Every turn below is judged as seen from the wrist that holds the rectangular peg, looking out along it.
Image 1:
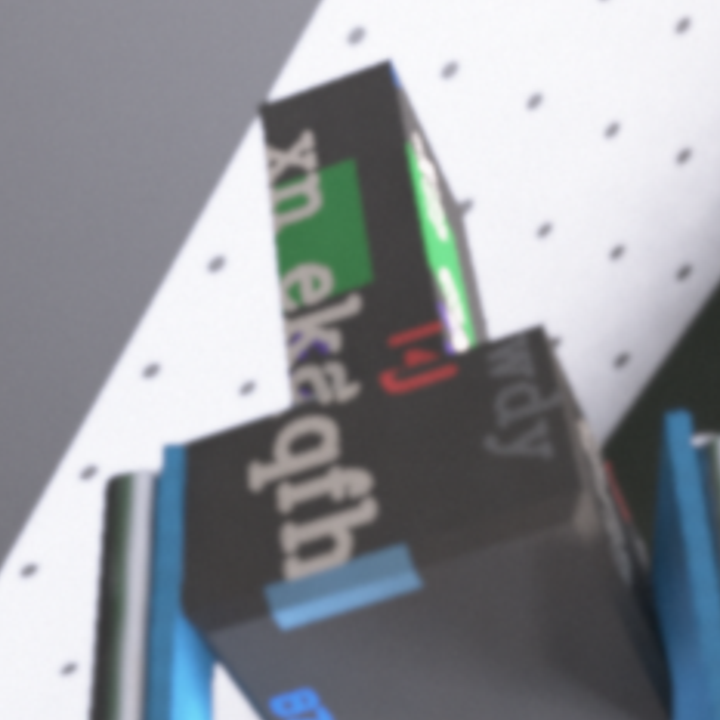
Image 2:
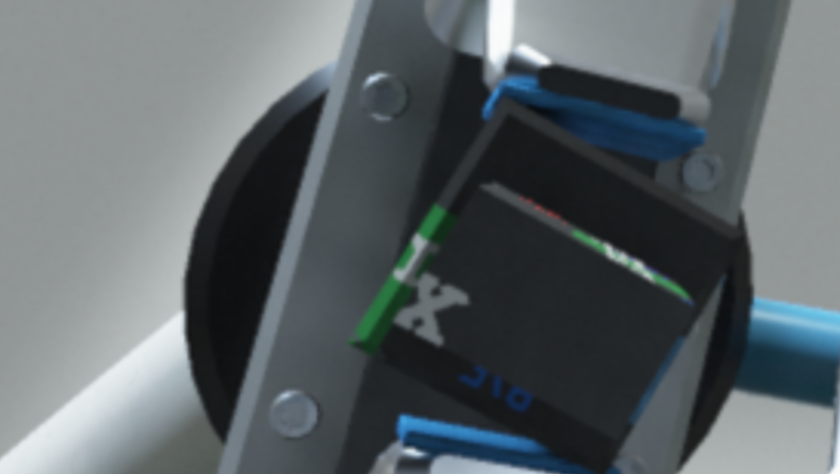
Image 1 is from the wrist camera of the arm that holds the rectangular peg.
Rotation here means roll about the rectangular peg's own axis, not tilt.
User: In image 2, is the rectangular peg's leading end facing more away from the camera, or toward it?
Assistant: Toward
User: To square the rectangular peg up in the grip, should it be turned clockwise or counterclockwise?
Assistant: Clockwise
